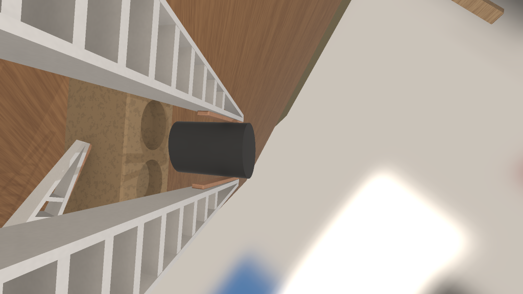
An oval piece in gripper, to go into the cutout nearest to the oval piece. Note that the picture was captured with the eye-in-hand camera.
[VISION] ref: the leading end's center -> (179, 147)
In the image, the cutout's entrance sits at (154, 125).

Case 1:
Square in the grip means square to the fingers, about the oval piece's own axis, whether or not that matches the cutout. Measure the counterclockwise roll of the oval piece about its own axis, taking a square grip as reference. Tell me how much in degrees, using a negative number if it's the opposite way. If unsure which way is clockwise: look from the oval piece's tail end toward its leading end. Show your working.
Across its leading end, its midline runs from (177, 121) to (182, 171)
Square in the fingers, that would run from (181, 121) to (178, 172)
So it's rolled about 14° counterclockwise
Answer: 14

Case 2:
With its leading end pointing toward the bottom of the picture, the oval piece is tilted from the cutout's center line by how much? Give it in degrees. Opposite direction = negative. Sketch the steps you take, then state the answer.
Leading end at (179, 147)
30 mm back along its center line: (232, 150)
If it were straight, that would be at (230, 151)
The difference has a component of 1.4 px toward the top of the picture
At about 2.04 px/mm, that's 1.4 / 2.04 = 0.7 mm
Its tail end leans asin(0.7 / 30) = 1° that way, so its leading end points toward the bottom of the picture
Answer: 1

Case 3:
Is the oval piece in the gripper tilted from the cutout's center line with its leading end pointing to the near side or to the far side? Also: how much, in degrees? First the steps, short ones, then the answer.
Leading end at (179, 147)
30 mm back along its center line: (232, 150)
If it were straight, that would be at (230, 151)
The difference has a component of 1.0 px to the far side
At about 0.9 px/mm, that's 1.0 / 0.9 = 1.1 mm
Its tail end leans asin(1.1 / 30) = 2° that way, so its leading end points to the near side
Answer: 2 degrees to the near side

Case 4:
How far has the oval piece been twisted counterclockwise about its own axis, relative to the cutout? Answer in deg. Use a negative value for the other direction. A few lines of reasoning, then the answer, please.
Across its leading end, its midline runs from (177, 121) to (182, 171)
Matched to the cutout, that would run from (181, 121) to (178, 172)
So it's rolled about 14° counterclockwise
Answer: 14
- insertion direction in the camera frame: [-0.94, -0.07, 0.33]
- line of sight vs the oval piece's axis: 55 degrees
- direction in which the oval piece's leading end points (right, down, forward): [-0.95, -0.05, 0.30]
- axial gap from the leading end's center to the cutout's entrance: 17.7 mm
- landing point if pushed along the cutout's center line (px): (153, 144)
